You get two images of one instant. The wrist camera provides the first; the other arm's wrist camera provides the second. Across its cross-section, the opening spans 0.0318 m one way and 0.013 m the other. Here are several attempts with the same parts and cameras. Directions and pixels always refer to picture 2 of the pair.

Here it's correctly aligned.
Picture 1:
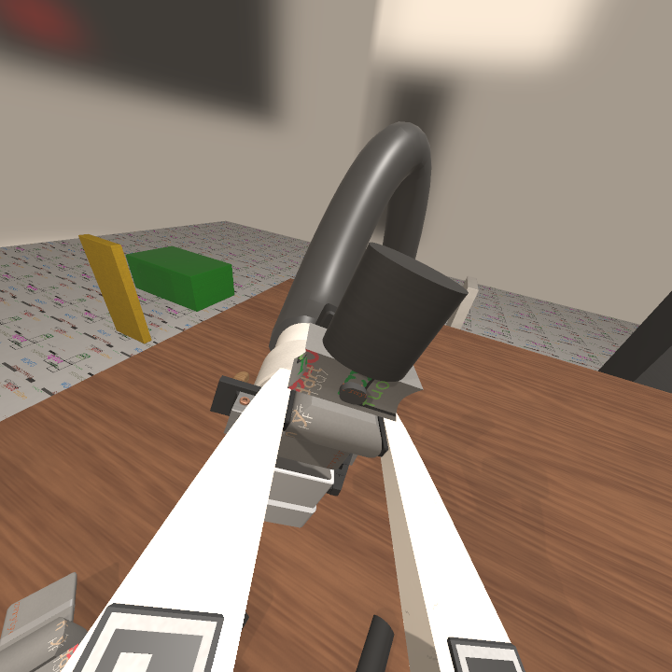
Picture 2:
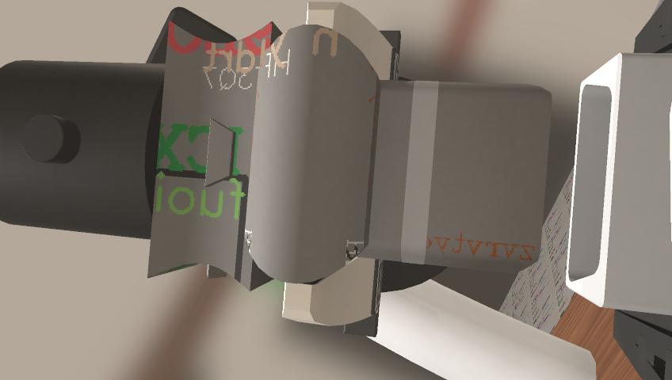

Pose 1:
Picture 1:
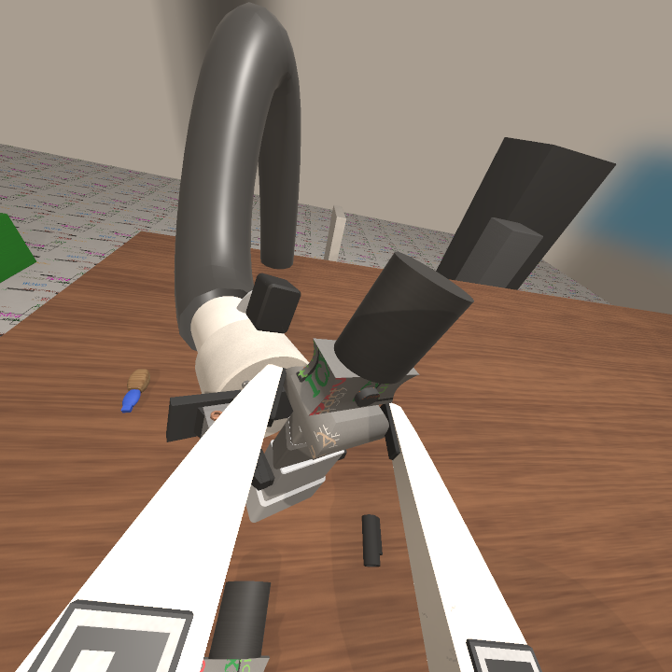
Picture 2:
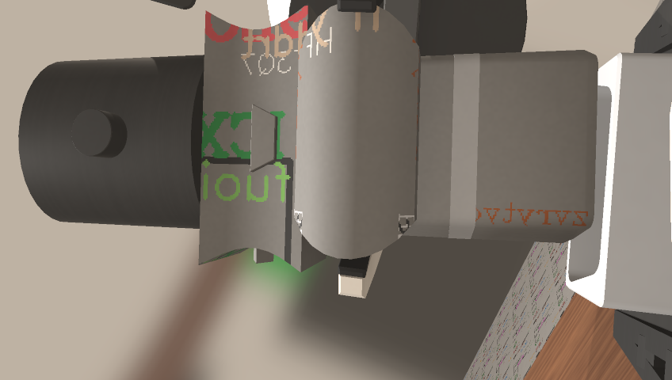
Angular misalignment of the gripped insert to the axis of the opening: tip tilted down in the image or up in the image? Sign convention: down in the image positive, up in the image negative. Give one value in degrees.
-3
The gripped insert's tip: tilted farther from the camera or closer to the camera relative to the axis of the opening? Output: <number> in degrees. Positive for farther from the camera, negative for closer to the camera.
-2
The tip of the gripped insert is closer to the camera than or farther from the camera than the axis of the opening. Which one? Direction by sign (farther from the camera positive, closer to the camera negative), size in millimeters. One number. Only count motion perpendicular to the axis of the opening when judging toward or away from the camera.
0.8
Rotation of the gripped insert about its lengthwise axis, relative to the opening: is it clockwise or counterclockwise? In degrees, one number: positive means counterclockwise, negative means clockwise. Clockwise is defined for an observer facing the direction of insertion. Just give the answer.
-1

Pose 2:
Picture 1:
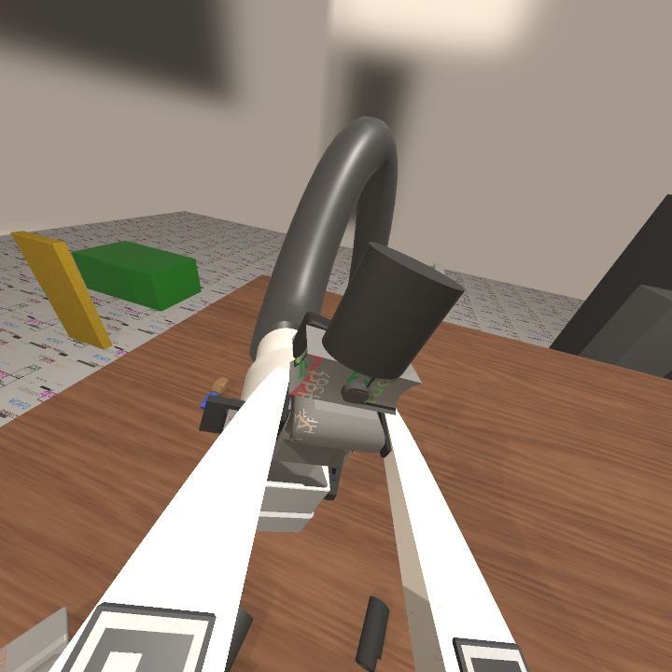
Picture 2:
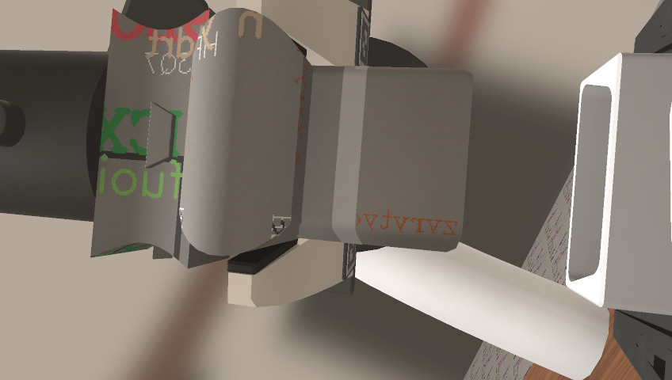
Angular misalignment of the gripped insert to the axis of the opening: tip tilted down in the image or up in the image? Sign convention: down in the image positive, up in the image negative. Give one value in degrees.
0
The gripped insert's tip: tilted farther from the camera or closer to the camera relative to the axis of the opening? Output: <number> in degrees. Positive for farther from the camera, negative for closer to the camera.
0
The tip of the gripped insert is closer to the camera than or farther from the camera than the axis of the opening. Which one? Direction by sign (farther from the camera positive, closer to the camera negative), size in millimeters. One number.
0.7
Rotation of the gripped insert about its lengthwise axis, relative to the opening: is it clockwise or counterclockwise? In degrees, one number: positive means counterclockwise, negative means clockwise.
1

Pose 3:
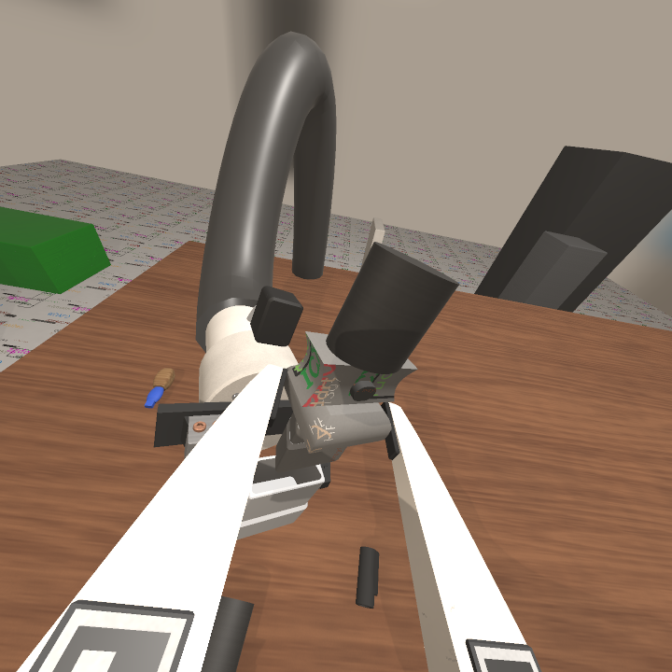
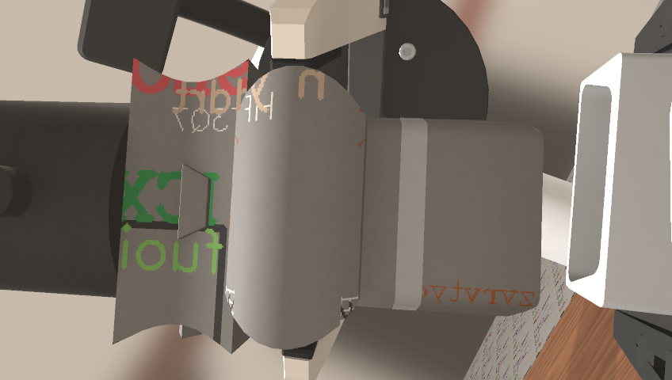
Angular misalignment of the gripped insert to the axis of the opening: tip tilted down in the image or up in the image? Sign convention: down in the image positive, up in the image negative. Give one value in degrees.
-2
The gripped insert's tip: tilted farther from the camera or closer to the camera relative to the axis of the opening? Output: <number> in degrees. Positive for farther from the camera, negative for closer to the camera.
5
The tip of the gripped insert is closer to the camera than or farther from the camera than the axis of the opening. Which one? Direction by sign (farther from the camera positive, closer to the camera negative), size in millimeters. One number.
-2.4
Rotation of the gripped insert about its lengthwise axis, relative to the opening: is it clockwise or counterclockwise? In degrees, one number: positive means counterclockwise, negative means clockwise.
2

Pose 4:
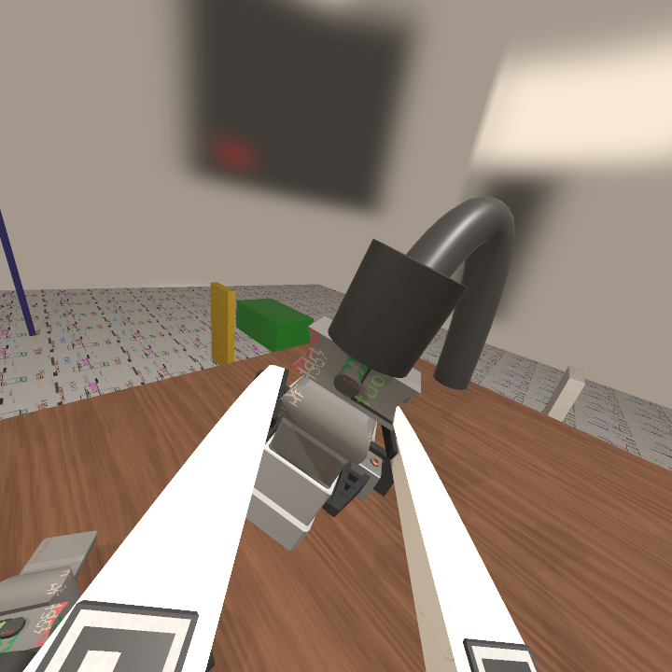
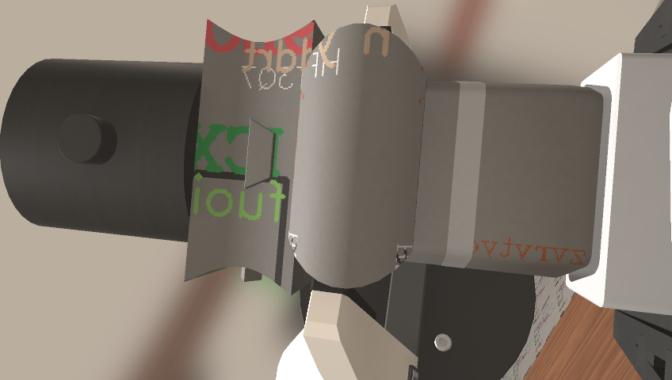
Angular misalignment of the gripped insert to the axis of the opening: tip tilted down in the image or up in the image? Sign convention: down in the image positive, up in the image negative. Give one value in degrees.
0
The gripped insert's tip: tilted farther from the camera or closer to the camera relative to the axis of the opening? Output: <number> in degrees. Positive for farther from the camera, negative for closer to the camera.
0
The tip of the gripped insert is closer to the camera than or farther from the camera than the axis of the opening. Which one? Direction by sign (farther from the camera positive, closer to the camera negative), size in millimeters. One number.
0.0
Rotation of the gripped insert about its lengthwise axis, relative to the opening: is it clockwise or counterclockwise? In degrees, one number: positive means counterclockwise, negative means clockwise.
0
